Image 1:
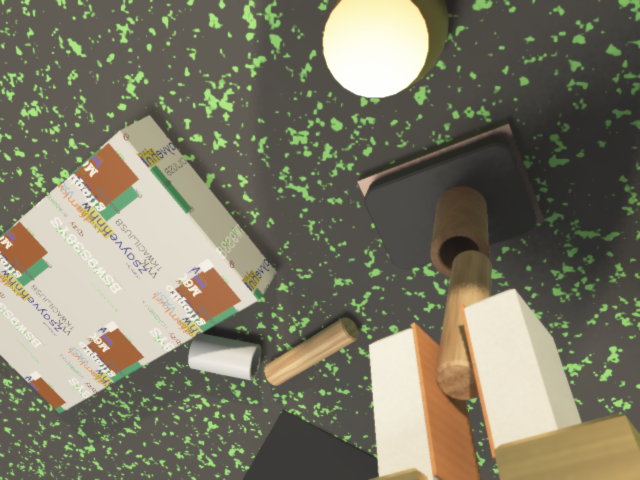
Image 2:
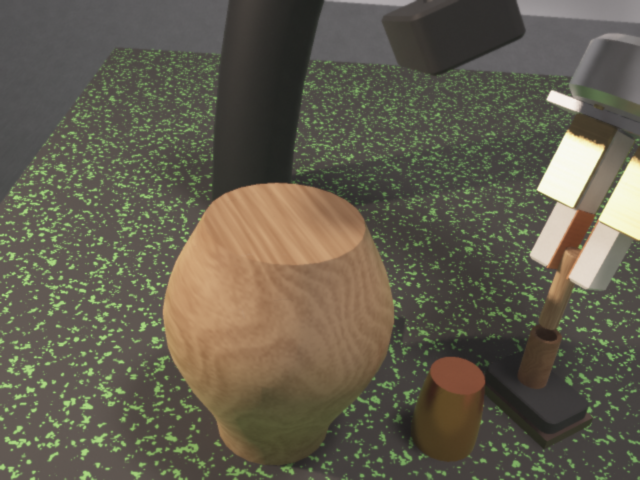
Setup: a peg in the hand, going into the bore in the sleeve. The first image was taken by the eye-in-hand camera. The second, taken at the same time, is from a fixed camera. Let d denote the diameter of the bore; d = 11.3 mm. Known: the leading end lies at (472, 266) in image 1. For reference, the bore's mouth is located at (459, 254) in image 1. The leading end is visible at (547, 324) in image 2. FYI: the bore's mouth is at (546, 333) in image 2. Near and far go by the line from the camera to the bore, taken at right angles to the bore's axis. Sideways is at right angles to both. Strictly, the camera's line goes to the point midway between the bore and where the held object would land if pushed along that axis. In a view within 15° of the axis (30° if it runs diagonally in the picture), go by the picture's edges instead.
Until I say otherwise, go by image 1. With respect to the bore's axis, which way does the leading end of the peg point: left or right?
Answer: Right

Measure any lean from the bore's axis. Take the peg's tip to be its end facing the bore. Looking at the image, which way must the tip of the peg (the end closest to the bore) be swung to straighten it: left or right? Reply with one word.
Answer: left

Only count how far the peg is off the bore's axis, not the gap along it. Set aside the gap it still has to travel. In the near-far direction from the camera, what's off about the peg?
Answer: It's too far from the camera.

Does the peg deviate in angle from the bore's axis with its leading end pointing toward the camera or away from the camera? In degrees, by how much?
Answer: Toward, 1 deg
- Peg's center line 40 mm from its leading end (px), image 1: (462, 358)
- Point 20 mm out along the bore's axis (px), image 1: (457, 291)
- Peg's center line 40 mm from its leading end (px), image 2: (570, 264)
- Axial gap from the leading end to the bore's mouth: 3.9 mm
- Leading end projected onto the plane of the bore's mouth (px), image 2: (546, 329)
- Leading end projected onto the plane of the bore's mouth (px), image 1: (472, 259)

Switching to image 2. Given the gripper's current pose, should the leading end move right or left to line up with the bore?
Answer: Right
